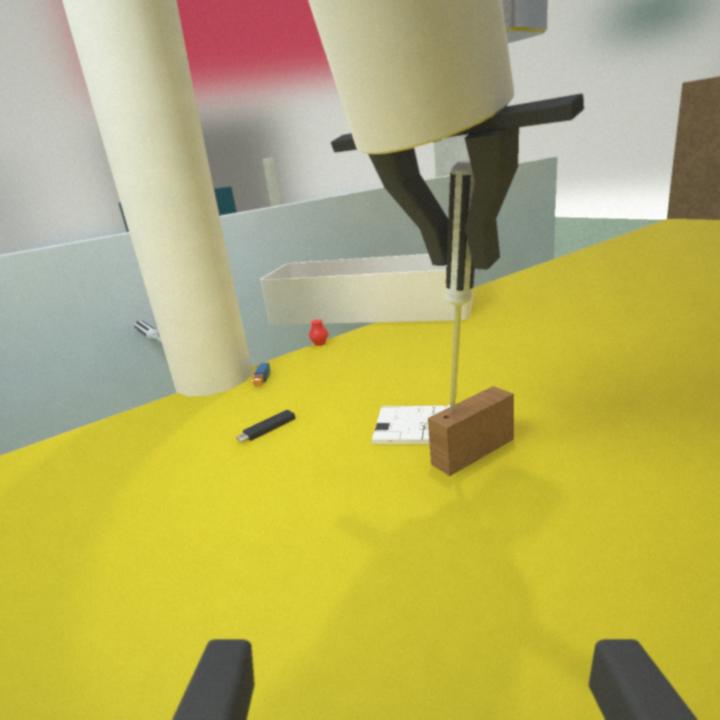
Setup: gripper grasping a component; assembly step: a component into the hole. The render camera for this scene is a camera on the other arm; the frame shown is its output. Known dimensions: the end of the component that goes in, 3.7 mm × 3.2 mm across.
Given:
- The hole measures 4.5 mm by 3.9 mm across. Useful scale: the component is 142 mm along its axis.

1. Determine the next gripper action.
Swing the component's rear end 5 degrees left and 6 degrees to the far side, pivoting on its tip. Twist it 10 degrees clockwise, as seen from its rear end. Move the component 4 mm left and 4 mm to the near side. Then push it straight in.
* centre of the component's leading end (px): (452,411)
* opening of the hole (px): (446,417)
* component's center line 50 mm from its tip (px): (456,337)
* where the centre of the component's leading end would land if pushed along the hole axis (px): (452,413)
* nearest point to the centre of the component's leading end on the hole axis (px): (446,414)
